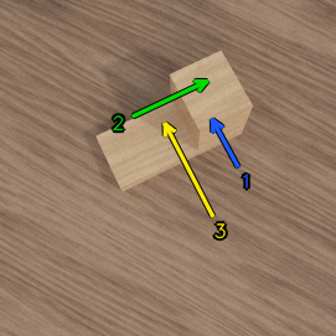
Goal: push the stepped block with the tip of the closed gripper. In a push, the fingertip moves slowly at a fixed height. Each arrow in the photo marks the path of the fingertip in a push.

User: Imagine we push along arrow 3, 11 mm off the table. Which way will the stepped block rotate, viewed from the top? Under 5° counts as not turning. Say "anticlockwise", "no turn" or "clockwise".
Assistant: clockwise
